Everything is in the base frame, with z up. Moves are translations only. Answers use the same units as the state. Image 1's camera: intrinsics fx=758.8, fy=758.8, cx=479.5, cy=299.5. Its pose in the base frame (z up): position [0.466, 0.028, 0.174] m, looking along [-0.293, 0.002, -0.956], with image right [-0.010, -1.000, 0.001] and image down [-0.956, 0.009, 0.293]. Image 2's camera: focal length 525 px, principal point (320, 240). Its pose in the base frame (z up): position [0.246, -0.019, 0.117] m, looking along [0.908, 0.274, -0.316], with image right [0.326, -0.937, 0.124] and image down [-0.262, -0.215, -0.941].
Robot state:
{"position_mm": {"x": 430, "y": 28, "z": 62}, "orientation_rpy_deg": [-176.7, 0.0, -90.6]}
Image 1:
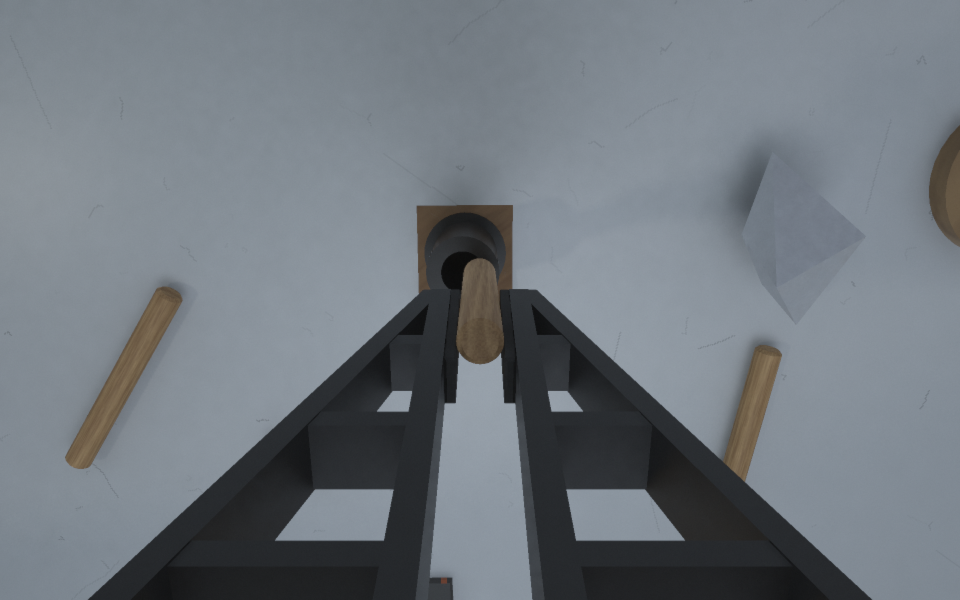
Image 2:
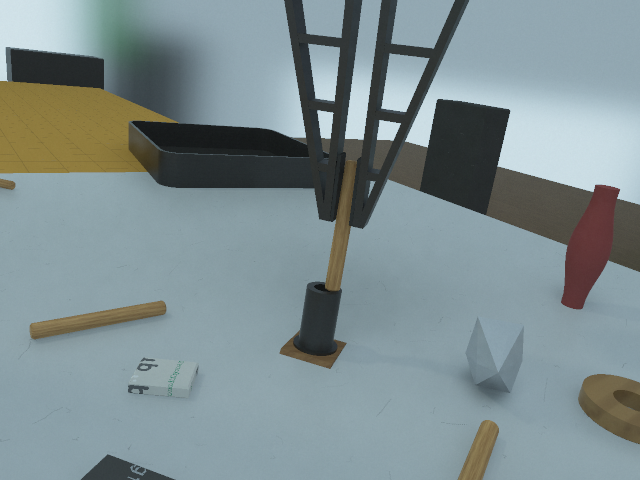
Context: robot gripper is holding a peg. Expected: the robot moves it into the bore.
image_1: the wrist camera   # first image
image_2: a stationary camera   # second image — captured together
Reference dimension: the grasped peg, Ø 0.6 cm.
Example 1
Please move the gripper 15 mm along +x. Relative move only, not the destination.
{"x": 15, "y": 0, "z": 0}
